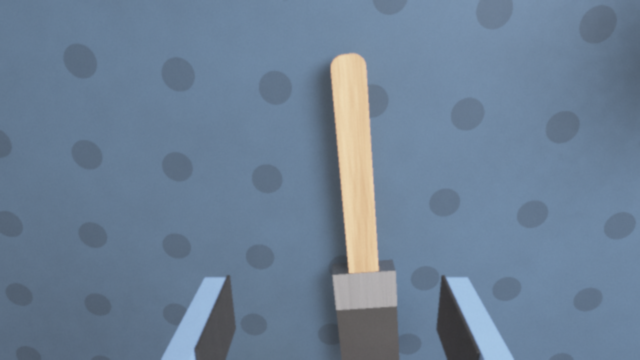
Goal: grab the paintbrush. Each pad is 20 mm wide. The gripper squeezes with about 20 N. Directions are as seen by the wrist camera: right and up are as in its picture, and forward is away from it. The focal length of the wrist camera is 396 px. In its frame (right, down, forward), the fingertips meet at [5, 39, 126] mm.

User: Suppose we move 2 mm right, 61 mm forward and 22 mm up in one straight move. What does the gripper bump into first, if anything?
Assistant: Nothing

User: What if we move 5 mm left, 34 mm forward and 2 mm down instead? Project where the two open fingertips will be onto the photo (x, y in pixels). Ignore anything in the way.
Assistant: [239, 280] and [400, 280]

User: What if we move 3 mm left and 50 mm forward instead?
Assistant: [251, 267] and [397, 267]

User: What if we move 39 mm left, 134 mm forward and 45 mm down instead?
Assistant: [218, 308] and [317, 308]
